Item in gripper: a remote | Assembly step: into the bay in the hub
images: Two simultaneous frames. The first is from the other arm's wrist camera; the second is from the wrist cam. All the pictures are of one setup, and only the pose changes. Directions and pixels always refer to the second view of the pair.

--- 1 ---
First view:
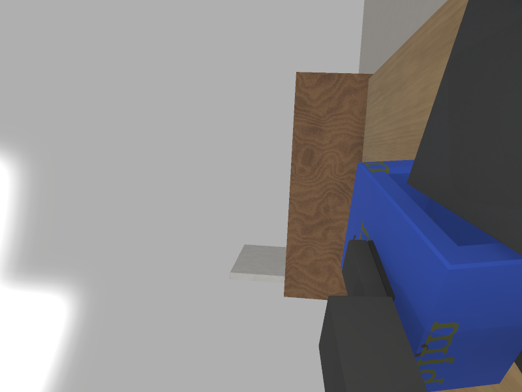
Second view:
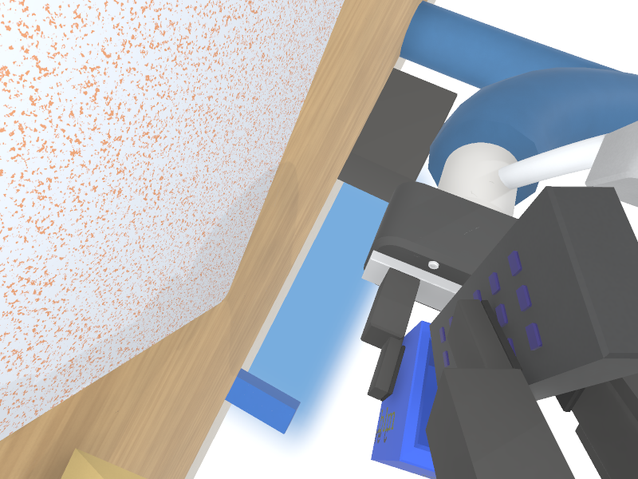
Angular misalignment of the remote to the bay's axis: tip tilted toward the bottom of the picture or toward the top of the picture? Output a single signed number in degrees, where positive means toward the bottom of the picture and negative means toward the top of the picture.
2.3

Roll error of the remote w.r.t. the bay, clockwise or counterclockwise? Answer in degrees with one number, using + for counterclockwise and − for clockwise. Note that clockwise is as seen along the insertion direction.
15.4

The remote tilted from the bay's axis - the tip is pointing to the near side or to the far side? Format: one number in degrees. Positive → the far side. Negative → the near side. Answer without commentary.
4.4

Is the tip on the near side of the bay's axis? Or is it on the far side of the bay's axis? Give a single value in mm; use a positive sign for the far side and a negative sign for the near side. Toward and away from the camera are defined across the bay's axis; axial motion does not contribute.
5.7

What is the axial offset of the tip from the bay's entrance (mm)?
1.6 mm

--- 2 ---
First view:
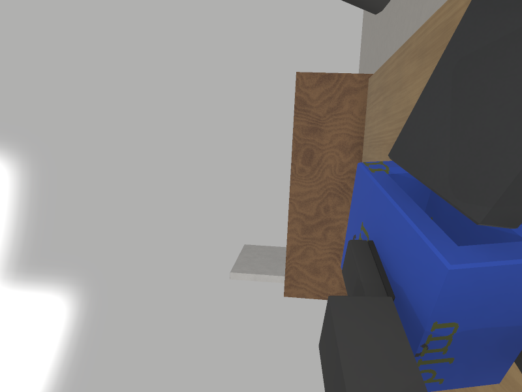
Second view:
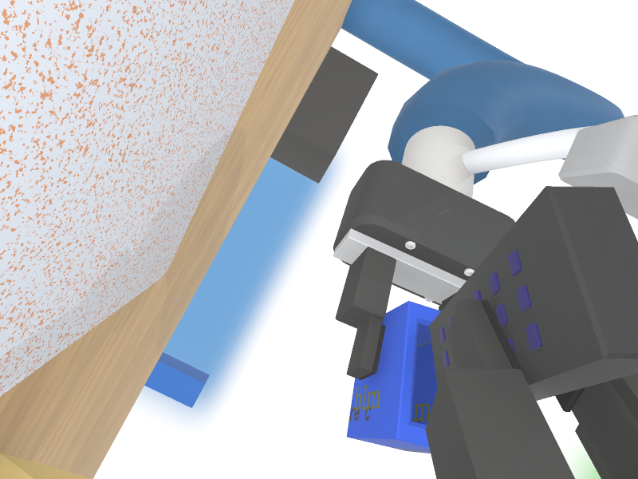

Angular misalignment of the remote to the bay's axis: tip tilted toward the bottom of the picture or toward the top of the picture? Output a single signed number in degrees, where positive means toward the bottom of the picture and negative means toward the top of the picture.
7.2

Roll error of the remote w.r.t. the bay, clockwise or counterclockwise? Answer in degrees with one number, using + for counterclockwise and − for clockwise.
10.6

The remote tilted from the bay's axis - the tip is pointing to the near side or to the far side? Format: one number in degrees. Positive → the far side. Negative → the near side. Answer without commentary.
16.3

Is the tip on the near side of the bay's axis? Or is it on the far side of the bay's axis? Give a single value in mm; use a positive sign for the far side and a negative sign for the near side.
4.8

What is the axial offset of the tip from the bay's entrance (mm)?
4.2 mm

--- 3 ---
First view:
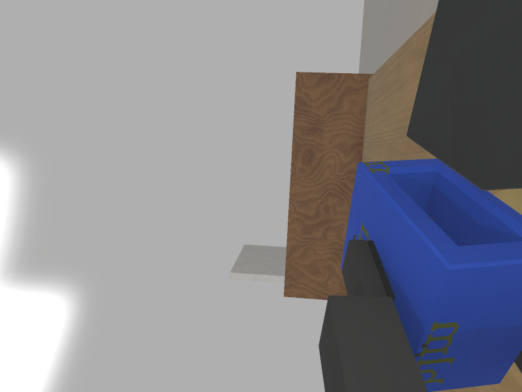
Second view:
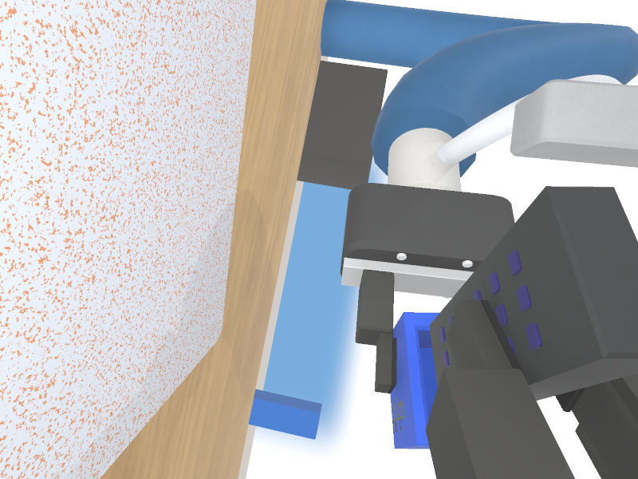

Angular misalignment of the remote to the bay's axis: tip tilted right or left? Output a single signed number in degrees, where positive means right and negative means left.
0.2

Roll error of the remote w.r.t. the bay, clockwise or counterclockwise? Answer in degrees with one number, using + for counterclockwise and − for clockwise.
0.0

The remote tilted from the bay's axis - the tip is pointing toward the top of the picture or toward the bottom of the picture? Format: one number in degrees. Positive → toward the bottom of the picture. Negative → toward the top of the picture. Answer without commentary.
0.0

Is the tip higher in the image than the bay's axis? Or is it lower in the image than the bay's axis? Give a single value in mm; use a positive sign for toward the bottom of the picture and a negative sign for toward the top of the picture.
0.2

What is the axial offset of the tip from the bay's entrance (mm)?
11.8 mm
